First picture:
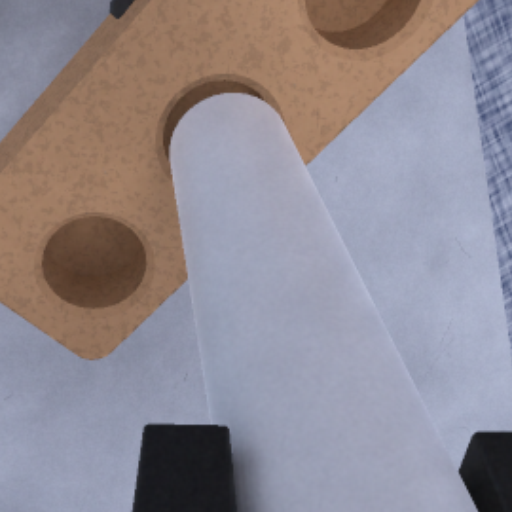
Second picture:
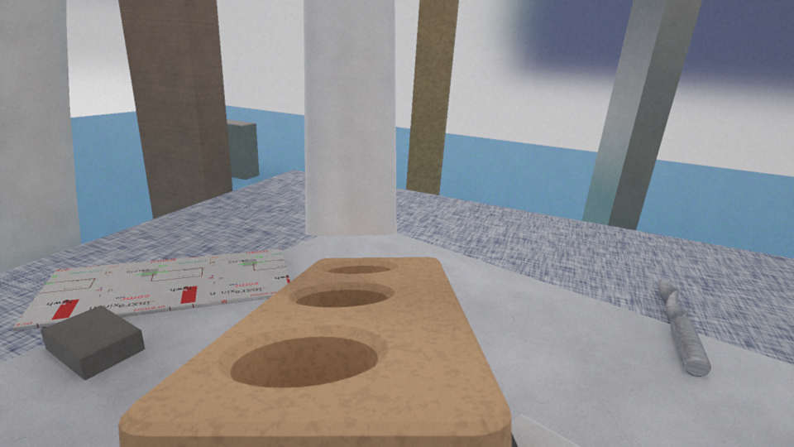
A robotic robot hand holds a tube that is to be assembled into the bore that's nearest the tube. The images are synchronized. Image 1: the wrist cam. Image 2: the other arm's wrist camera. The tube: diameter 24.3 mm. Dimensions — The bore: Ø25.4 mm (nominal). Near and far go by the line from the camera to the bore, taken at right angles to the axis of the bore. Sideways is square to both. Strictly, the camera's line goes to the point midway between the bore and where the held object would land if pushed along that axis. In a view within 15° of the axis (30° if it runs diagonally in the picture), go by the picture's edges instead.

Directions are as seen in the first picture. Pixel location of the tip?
[229, 151]

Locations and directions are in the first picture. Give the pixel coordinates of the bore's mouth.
[220, 139]

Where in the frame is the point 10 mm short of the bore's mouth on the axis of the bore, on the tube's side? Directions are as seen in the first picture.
[227, 155]

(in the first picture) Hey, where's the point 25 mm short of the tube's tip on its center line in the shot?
[246, 205]

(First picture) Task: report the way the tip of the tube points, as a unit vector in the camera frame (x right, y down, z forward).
[-0.03, -0.55, 0.84]

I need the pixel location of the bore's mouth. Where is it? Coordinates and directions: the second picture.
[342, 293]

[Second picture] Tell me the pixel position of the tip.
[351, 233]

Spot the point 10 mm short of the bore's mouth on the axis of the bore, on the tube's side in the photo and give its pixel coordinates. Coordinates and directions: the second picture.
[341, 257]

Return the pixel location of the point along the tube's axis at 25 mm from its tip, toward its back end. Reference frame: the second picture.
[350, 141]

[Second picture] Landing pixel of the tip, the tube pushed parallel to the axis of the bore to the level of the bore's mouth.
[352, 294]

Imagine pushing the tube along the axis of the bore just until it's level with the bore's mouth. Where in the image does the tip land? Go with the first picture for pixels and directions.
[216, 124]

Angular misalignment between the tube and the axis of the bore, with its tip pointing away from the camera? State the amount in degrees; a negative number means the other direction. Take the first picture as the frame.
-1

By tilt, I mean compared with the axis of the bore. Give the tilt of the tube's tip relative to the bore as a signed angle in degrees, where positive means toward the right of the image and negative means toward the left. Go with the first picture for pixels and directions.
+3°

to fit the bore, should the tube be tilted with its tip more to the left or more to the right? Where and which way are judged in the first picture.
left

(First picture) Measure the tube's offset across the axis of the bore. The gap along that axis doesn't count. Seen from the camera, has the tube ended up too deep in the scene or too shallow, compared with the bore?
Too shallow

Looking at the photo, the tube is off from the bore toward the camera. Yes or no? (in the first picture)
Yes

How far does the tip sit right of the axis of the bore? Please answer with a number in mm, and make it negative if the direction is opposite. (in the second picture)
2.8

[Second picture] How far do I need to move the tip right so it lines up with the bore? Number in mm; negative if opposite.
-2.8
